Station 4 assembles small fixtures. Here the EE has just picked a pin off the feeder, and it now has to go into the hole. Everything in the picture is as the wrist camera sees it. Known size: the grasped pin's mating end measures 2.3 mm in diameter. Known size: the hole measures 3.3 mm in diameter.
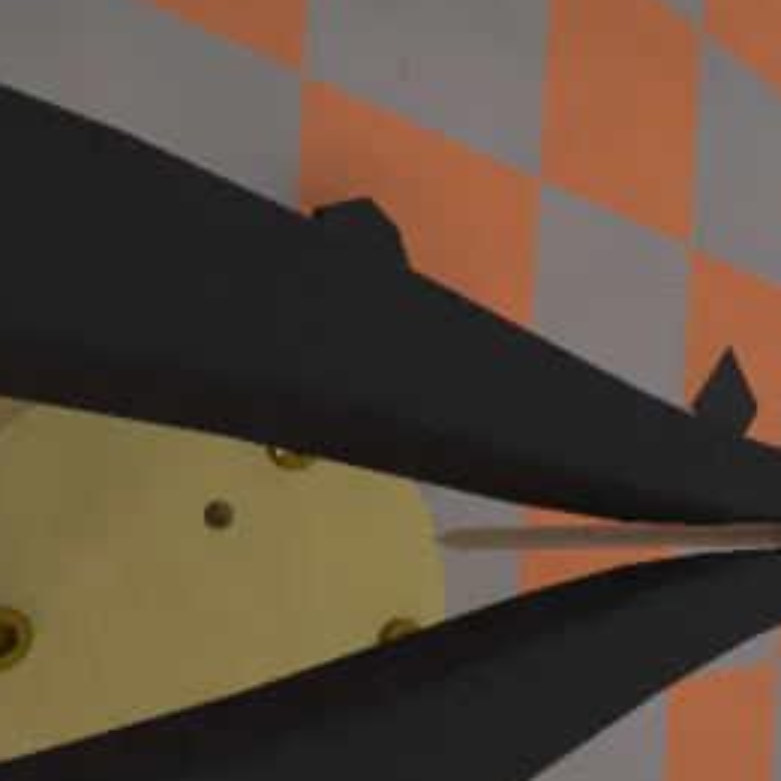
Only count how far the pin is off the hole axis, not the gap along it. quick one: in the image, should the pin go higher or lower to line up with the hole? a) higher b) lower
a

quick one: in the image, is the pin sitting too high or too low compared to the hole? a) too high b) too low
b

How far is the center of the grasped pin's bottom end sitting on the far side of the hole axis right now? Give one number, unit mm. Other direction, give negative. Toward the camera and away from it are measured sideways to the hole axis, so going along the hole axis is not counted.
4

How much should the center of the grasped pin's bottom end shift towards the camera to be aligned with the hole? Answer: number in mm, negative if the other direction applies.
4

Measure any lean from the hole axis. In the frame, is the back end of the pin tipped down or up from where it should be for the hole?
up

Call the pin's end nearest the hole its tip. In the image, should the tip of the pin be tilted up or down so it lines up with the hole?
up
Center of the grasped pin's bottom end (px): (434, 539)
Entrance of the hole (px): (218, 515)
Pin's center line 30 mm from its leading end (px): (685, 534)
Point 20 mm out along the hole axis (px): (356, 522)
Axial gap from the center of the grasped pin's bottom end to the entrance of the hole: 26 mm
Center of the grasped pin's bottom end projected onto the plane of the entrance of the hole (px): (251, 528)
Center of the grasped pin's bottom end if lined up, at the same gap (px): (404, 525)
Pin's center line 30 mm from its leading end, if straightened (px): (685, 554)
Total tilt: 4°
